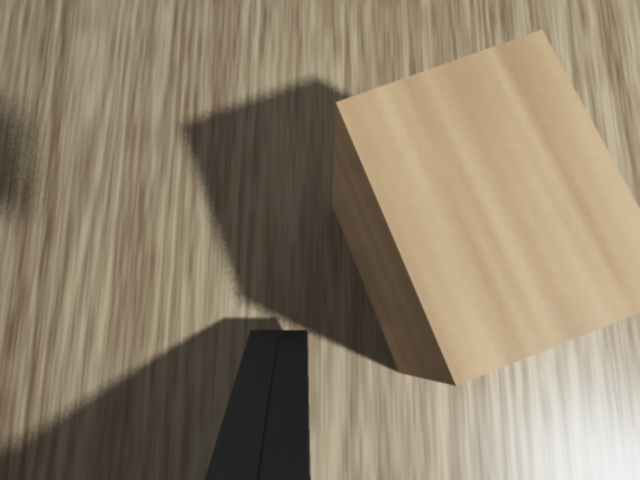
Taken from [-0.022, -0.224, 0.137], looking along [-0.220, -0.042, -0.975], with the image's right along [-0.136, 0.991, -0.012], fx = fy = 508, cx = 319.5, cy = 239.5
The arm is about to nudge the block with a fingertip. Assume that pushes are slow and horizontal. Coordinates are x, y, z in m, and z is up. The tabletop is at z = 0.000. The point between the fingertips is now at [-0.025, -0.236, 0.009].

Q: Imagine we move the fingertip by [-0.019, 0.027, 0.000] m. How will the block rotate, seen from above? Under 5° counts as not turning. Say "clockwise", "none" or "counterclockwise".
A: none

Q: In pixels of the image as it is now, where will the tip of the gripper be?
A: [396, 275]

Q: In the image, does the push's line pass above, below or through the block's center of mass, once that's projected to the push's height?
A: Through it

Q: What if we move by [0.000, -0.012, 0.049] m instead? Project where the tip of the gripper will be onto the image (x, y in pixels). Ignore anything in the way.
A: [172, 315]
